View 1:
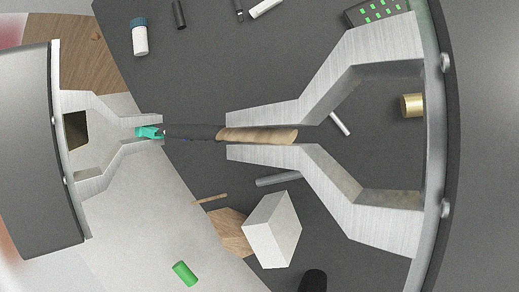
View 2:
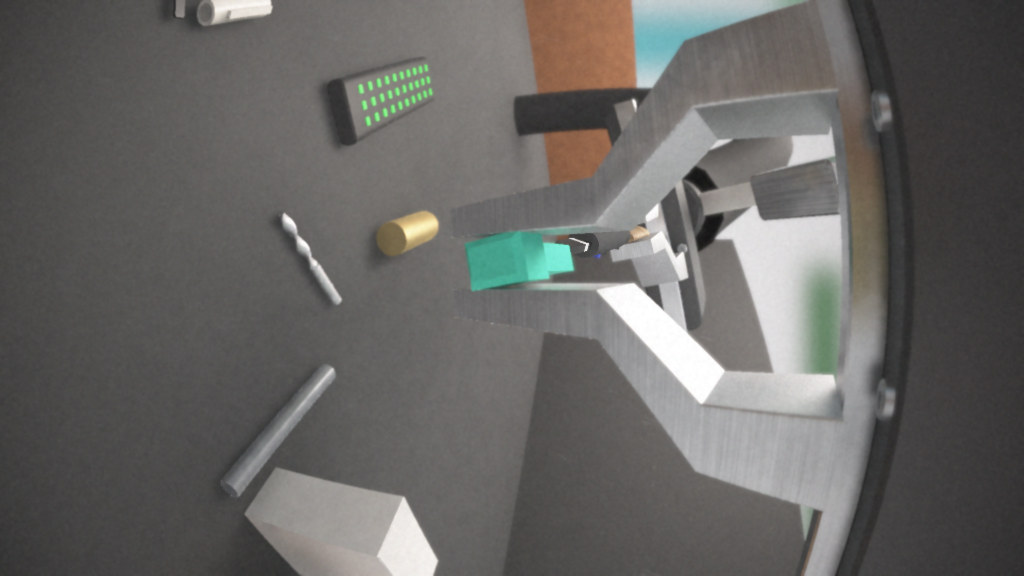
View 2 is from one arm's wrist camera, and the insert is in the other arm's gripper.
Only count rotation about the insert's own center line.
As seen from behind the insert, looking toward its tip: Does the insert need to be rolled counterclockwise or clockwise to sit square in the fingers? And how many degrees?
Clockwise, 30 degrees
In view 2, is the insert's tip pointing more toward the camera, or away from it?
Toward
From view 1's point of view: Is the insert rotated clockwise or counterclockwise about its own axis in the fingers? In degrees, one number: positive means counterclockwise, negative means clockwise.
30
